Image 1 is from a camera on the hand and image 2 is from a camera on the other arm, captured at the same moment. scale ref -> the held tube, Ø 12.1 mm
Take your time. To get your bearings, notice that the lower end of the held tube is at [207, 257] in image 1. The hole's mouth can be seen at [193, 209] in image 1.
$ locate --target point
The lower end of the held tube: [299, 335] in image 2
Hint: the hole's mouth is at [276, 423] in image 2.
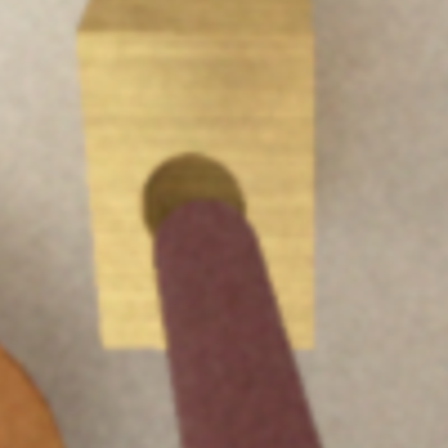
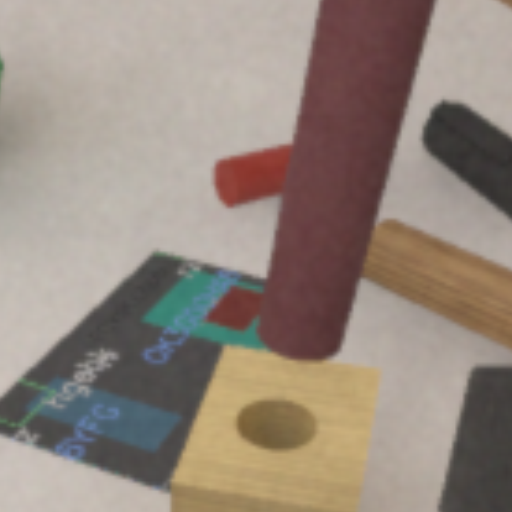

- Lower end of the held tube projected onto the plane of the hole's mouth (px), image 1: [211, 209]
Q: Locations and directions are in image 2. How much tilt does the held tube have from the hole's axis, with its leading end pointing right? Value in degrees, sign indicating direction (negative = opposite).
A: -6
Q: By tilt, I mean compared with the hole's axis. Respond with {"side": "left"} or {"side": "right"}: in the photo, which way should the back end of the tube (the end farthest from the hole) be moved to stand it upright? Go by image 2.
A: {"side": "left"}
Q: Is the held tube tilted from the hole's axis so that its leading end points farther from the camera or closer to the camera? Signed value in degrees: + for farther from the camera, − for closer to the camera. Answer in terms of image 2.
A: 0
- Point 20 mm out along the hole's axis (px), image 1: [186, 269]
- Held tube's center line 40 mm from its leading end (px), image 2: [369, 35]
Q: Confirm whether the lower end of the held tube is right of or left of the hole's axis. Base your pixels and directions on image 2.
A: Right
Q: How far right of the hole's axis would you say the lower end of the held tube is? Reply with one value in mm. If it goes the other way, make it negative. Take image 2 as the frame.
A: 2.1
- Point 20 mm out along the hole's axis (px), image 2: [286, 310]
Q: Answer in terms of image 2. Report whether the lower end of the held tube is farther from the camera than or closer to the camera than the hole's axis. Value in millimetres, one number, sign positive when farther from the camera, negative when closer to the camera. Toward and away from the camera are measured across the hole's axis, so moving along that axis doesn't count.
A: -0.3
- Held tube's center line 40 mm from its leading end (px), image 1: [241, 406]
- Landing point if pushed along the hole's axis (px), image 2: [290, 426]
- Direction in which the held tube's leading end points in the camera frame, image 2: [-0.12, 0.73, 0.68]
